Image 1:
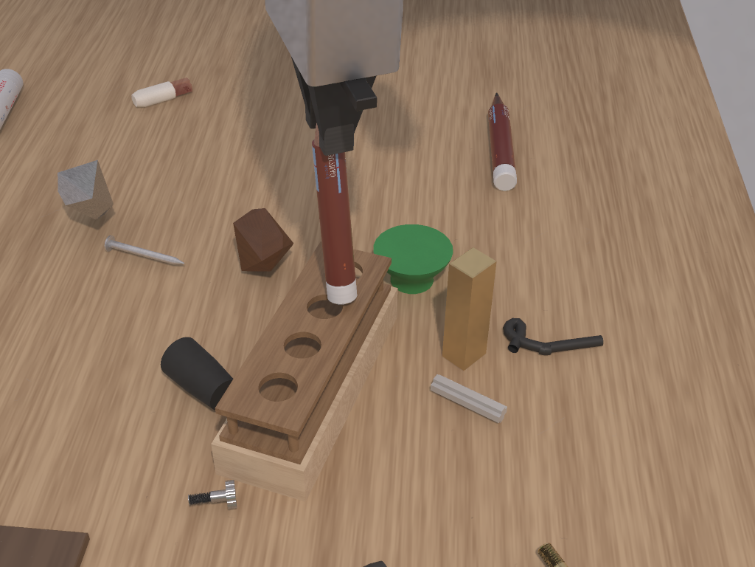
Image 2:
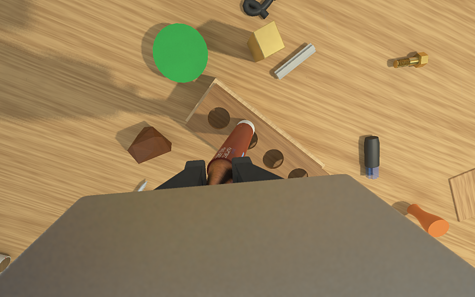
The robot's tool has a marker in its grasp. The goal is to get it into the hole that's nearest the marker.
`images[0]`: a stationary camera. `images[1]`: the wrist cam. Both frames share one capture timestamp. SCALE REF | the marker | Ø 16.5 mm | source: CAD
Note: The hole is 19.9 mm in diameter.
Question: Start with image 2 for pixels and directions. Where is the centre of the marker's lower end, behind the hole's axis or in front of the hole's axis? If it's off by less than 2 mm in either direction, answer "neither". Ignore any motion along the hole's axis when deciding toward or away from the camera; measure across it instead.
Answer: in front
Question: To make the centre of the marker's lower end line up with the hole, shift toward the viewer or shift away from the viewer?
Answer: away
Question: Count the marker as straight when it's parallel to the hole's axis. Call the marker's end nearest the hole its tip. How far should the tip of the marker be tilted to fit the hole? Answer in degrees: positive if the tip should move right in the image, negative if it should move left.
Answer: -10.6°
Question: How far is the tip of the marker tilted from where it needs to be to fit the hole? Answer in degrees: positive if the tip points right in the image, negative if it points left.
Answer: +10.6°
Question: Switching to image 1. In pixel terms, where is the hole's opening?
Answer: (324, 306)
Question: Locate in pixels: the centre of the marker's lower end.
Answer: (342, 297)
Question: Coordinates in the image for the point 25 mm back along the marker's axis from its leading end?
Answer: (338, 258)
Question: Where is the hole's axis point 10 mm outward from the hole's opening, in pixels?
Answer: (324, 293)
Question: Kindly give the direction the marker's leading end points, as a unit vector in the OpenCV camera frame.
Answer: [0.06, 0.85, 0.52]
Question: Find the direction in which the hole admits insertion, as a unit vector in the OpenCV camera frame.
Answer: [-0.01, 0.75, 0.66]
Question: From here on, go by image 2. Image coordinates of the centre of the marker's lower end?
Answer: (245, 128)
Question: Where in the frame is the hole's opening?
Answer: (246, 139)
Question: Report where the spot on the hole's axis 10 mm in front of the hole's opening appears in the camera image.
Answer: (247, 142)
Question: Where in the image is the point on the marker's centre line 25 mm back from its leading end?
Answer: (241, 136)
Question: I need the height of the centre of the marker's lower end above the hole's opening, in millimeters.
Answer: 2.5 mm
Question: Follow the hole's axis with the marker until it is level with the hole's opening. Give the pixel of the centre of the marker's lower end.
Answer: (245, 128)
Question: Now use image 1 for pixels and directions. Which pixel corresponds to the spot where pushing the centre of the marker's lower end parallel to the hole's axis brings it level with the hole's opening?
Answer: (342, 300)
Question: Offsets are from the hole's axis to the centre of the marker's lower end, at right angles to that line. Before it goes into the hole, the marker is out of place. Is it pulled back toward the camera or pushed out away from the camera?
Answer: Pushed out
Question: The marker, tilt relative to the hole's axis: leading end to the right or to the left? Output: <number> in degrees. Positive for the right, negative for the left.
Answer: 3.5
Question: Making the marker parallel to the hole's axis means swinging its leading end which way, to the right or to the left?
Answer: left
